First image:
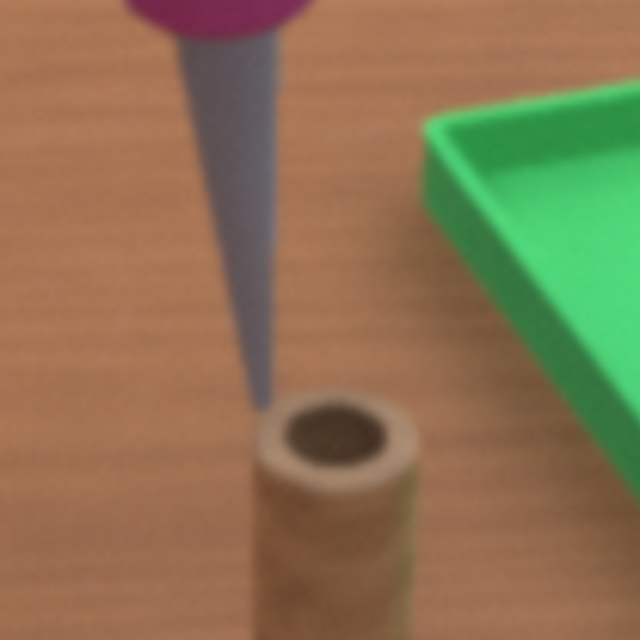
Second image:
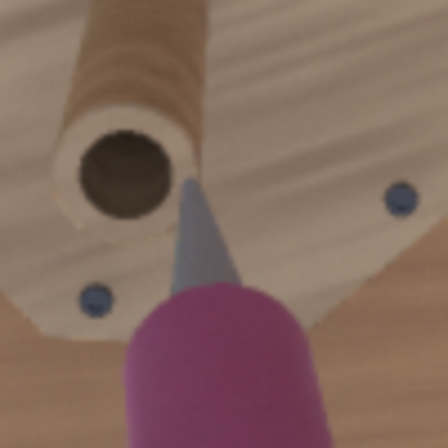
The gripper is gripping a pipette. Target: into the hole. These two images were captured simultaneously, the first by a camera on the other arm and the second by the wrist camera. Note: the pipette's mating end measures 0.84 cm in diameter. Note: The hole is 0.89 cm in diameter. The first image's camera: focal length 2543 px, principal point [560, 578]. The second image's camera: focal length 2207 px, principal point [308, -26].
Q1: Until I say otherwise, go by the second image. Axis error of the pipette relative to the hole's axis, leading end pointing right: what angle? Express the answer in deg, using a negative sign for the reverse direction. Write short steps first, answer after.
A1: Leading end at [191, 185]
30 mm back along its center line: [212, 328]
If it were straight, that would be at [183, 315]
The difference has a component of 30.1 px right
At about 12.64 px/mm, that's 30.1 / 12.64 = 2.4 mm
Its back end leans asin(2.4 / 30) = 5° that way, so its leading end points left
Answer: -5
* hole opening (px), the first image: [336, 435]
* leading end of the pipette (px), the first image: [262, 405]
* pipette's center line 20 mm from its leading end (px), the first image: [241, 193]
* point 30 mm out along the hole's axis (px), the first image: [341, 122]
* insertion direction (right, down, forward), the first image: [-0.07, 0.76, 0.65]
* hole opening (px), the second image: [125, 175]
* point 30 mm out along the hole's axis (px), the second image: [107, 300]
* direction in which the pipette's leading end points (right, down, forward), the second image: [-0.11, -0.29, 0.95]
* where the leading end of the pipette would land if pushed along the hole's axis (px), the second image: [191, 174]
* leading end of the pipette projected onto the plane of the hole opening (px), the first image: [262, 434]

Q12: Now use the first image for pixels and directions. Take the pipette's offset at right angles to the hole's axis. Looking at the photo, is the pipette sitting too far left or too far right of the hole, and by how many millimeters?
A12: Too far left, 6.1 mm

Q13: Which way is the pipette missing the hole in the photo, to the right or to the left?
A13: It's missing it to the left.
